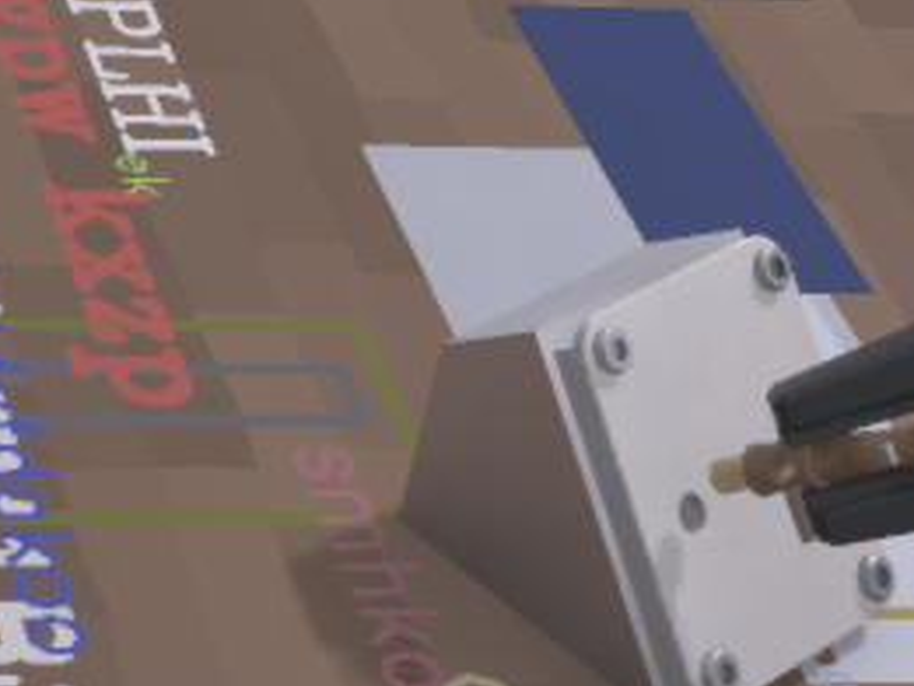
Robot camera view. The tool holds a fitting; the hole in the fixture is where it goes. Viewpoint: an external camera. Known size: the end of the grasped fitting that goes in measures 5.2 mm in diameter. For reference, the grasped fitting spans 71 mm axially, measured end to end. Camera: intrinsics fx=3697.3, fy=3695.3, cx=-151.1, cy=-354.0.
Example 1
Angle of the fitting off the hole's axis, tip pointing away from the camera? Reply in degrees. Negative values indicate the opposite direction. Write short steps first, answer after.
If it were straight, the fitting would be seen about 49° from end-on
It's seen about 52° from end-on
Its back end leans 52 - 49 = 3° farther from the camera, so its tip points closer to the camera
So: -3
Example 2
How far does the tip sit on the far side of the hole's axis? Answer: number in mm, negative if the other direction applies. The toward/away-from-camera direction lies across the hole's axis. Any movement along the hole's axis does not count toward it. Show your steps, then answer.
Tip at (720, 476), hole at (692, 513)
Gap along the axis ≈ 7.1 mm
Pushed straight in, it lands at (683, 480)
Its miss has a component of 5.1 px closer to the camera
Scale that way ≈ 4.59 px/mm
Offset = 5.1 / 4.59 = 1.1 mm
So: -1.1
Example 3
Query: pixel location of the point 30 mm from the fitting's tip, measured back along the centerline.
(888, 448)
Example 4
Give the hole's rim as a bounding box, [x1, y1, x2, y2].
[679, 492, 706, 533]
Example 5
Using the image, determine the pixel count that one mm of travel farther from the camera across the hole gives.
4.6
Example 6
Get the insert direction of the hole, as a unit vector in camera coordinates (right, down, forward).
[-0.58, 0.24, 0.78]
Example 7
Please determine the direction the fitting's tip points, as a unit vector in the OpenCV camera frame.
[-0.62, 0.30, 0.73]
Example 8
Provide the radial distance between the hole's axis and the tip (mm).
5.0 mm
